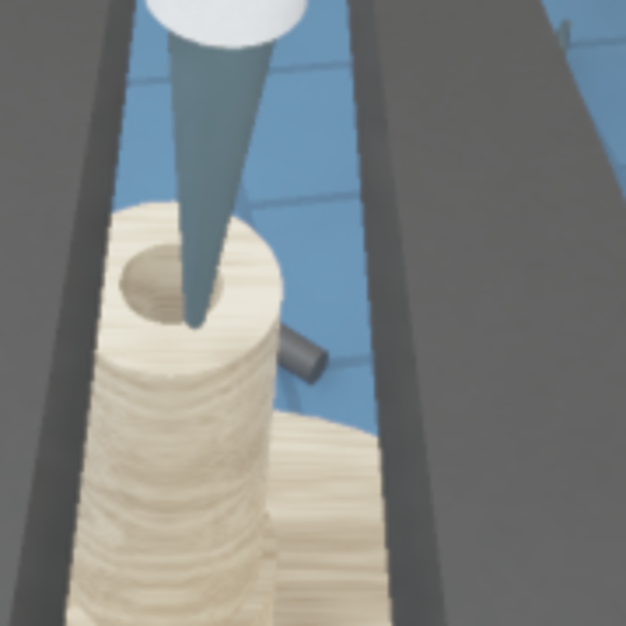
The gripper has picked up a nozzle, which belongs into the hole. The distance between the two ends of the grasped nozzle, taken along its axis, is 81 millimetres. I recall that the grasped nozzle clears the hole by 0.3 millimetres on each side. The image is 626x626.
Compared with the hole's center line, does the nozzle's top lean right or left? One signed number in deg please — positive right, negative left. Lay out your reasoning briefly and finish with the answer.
Tip at x=194, y=321
30 mm back along its center line: x=214, y=111
If it were straight, that would be at x=204, y=104
The difference has a component of 9.8 px right
At about 9.86 px/mm, that's 9.8 / 9.86 = 1.0 mm
Its top leans asin(1.0 / 30) = 2° that way, so its tip points left
=> 2
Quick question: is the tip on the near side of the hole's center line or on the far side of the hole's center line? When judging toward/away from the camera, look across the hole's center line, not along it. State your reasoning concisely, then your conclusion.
Tip at x=194, y=321, hole at x=171, y=283
Gap along the axis ≈ 4.5 mm
Pushed straight in, it lands at x=193, y=350
Its miss has a component of 66.7 px to the near side
Scale that way ≈ 7.08 px/mm
Offset = 66.7 / 7.08 = 9.4 mm
=> near side
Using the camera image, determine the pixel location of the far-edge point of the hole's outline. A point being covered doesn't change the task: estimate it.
x=173, y=243
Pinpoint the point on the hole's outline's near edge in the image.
x=169, y=325
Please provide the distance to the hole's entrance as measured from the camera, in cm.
20.1 cm
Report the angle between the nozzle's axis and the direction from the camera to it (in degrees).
41
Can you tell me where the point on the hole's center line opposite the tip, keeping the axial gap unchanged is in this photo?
x=172, y=254
